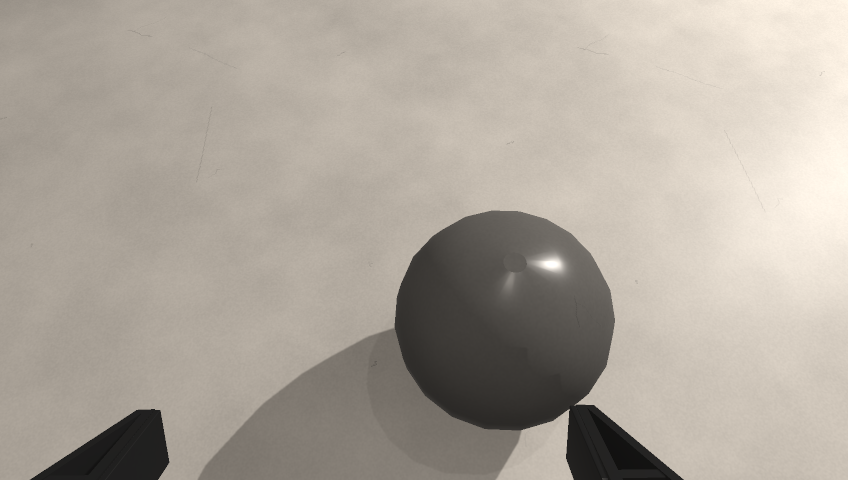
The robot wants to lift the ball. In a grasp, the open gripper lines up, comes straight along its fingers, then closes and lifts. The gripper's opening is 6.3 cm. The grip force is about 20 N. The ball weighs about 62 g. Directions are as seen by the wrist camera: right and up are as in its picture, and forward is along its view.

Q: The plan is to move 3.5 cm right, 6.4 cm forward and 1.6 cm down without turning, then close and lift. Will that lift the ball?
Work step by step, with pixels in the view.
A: Open fingertips: [403, 412] and [636, 409]
Their height above the table: 1.6 cm
Way in: clear.
The fingers overlap it by 1.3 cm from their tips.
They only catch its edge, so the first finger pushes it aside.
Answer: No

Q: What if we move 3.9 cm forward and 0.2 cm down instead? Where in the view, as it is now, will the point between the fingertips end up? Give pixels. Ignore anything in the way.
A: [383, 385]

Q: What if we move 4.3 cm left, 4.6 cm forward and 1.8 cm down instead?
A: [207, 444]
